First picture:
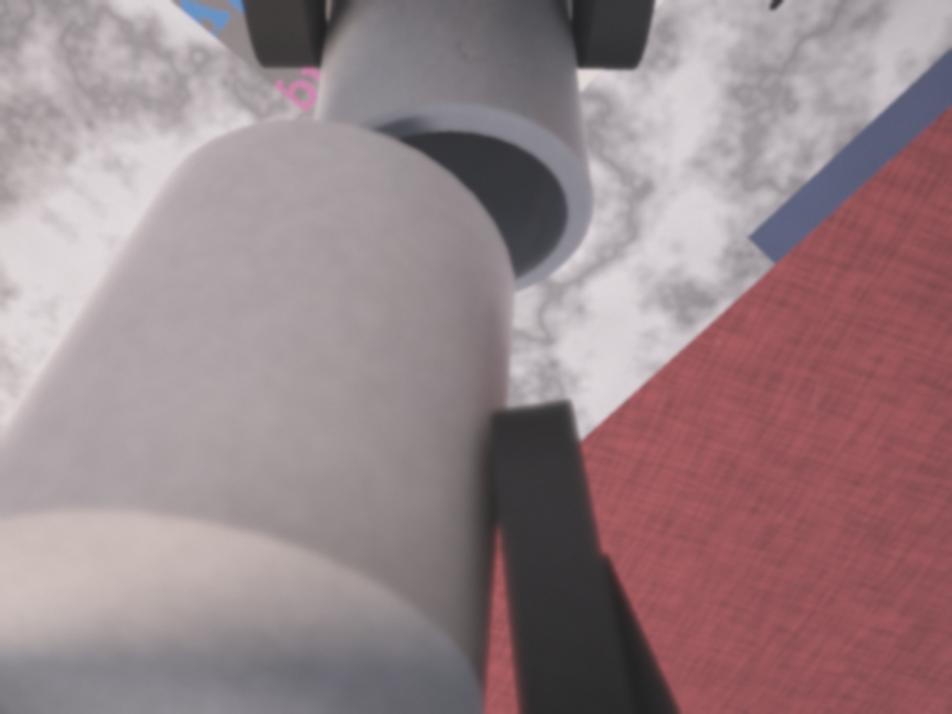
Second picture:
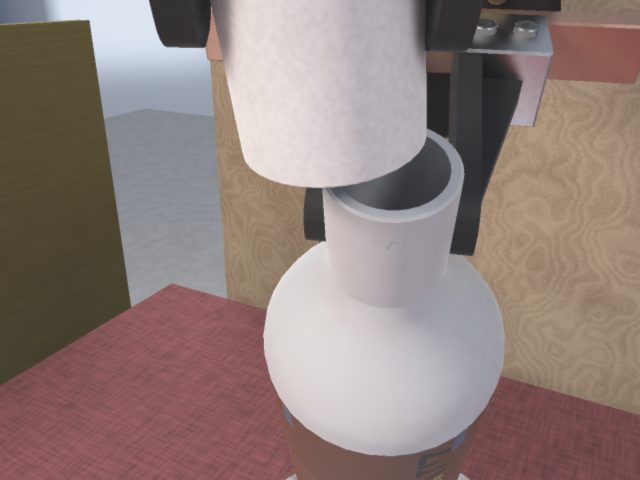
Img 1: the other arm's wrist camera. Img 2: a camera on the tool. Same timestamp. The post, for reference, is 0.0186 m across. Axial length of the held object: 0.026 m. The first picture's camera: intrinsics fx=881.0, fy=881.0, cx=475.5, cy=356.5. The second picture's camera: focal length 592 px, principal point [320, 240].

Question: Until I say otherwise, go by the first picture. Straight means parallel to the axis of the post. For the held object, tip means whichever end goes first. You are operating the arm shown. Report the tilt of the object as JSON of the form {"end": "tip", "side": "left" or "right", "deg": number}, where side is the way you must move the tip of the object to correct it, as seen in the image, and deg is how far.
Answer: {"end": "tip", "side": "left", "deg": 7}
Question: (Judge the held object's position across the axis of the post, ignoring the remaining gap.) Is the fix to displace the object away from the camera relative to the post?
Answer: No
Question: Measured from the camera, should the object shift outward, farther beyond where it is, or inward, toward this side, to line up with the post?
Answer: Inward
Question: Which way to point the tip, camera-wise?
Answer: Toward the camera.
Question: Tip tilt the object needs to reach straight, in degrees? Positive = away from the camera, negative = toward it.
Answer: -13°
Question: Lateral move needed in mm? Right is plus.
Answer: 7.3 mm
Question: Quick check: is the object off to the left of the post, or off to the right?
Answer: It's off to the left.
